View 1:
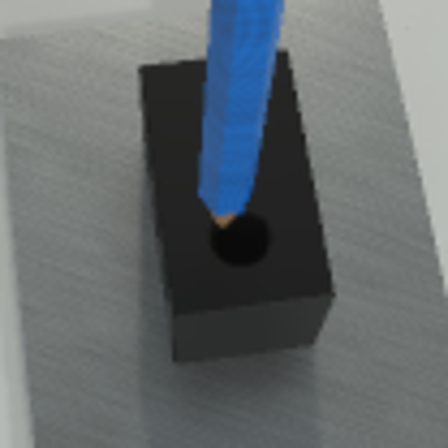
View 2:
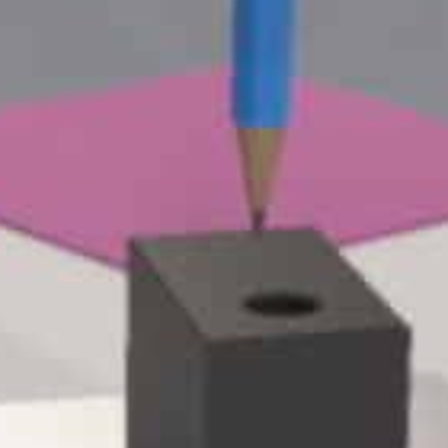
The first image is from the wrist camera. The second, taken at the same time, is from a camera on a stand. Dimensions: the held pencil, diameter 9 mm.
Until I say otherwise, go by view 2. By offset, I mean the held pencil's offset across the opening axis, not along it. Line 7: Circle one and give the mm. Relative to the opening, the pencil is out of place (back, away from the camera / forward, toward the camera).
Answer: Forward, toward the camera, 2.5 mm
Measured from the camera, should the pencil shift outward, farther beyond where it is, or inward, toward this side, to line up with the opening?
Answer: Outward
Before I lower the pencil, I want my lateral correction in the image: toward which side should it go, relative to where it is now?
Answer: The right.
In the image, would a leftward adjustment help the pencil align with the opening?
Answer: No
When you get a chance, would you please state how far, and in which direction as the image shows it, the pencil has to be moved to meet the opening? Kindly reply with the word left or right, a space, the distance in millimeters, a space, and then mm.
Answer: right 3.8 mm
